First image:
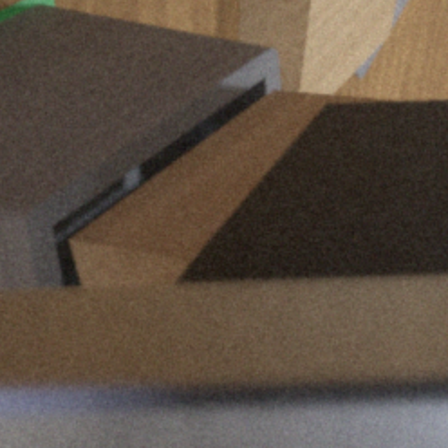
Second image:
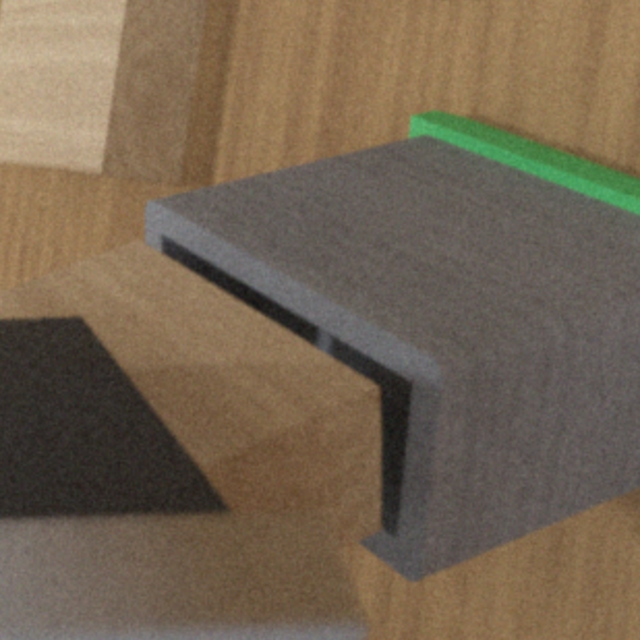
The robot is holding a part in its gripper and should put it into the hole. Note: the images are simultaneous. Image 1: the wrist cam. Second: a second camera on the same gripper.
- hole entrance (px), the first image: [179, 204]
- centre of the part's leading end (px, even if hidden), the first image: [191, 214]
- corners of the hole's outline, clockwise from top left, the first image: [52, 226], [265, 76], [275, 188], [76, 357]
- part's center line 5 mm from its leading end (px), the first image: [217, 218]
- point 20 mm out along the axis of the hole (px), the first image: [291, 235]
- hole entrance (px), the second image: [268, 373]
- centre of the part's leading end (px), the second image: [255, 369]
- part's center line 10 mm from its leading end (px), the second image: [190, 397]
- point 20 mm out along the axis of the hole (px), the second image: [136, 415]
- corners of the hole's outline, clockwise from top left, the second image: [161, 233], [413, 382], [397, 540], [160, 365]
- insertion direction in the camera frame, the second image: [0.88, -0.22, 0.41]
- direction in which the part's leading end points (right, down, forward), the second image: [0.87, -0.33, 0.36]
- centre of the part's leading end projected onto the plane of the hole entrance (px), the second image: [268, 364]
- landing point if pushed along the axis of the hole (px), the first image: [180, 211]

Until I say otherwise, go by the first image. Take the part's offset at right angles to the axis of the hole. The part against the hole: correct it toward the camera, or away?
toward the camera

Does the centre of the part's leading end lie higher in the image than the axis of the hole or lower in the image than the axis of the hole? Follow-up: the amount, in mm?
0.9 mm lower

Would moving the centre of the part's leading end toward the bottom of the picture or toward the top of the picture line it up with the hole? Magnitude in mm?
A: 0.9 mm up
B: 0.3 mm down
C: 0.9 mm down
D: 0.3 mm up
A

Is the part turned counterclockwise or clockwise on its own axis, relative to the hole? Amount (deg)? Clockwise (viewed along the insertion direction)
0.2 degrees counterclockwise

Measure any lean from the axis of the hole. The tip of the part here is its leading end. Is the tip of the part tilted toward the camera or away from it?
away

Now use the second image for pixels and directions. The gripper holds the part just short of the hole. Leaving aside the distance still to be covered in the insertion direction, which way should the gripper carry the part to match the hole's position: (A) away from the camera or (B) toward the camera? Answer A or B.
A

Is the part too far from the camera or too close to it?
Too close to the camera, by 0.7 mm.
